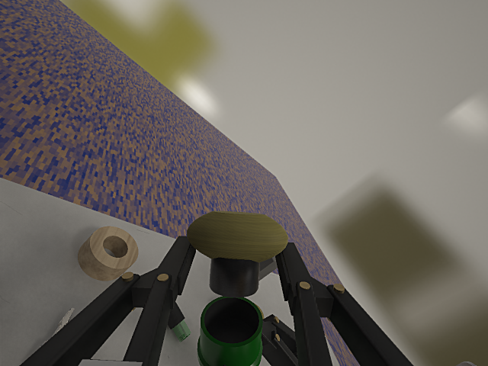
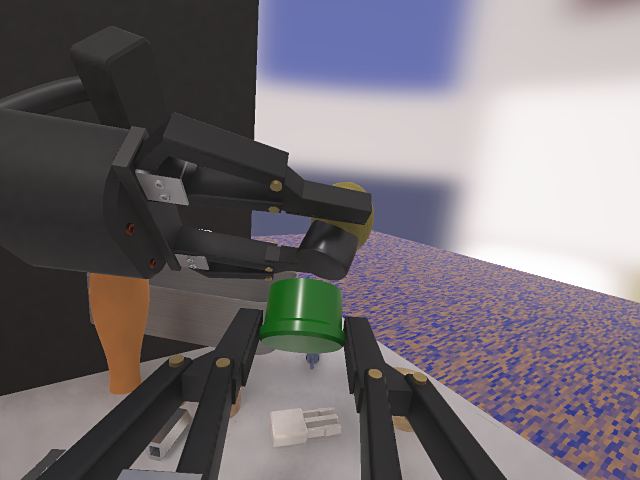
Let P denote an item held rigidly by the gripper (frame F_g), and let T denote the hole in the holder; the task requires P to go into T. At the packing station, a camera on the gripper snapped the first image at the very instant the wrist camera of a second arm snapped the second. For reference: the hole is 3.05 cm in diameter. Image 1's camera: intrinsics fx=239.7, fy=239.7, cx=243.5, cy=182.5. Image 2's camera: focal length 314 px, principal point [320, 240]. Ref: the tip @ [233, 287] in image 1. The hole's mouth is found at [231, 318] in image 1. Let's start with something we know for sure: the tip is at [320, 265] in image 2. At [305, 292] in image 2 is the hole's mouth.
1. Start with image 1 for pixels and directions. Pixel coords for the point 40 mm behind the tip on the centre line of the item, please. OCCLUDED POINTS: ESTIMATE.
[238, 216]
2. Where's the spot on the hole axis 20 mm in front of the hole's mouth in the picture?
[233, 288]
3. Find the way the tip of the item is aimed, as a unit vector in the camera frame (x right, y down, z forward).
[-0.07, 1.00, -0.05]
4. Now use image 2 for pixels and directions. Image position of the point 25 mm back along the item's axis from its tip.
[338, 228]
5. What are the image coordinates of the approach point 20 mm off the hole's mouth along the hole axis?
[309, 255]
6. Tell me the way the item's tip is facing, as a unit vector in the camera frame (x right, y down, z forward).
[-0.39, 0.76, -0.51]
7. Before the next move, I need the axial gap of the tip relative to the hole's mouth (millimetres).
15.2 mm
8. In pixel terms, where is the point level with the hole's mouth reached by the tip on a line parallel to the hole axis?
[318, 294]
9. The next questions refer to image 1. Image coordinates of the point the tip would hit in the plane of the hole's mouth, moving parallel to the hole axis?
[232, 309]
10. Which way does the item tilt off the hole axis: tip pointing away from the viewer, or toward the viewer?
toward
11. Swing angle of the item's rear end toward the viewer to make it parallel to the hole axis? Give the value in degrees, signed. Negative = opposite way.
+20
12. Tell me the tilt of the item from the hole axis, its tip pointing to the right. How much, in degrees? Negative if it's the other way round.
0
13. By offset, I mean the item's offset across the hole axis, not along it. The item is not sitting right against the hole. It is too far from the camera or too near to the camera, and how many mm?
Too far from the camera, by 6.1 mm.
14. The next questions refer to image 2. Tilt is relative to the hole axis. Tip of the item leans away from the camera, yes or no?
No
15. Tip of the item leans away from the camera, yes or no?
No
